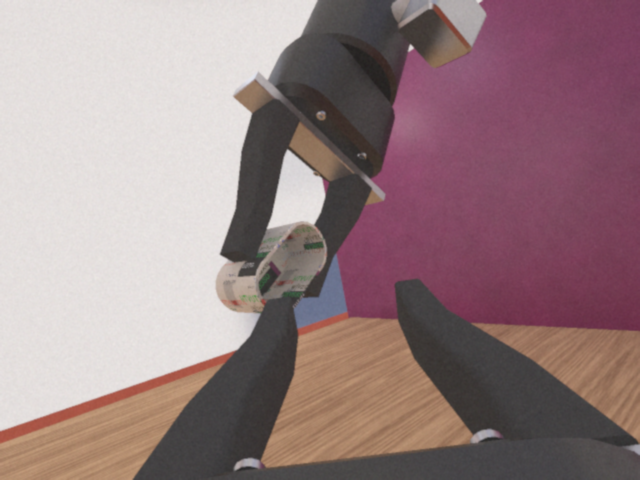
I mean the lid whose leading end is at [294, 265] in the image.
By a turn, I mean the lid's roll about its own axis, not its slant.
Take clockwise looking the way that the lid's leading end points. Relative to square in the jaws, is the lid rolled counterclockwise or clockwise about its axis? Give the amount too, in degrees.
counterclockwise, 19°

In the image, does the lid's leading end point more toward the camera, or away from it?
toward

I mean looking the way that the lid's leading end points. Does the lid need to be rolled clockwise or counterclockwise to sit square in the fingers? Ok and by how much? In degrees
clockwise, 19°

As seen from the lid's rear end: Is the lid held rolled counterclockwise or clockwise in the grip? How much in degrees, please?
counterclockwise, 19°
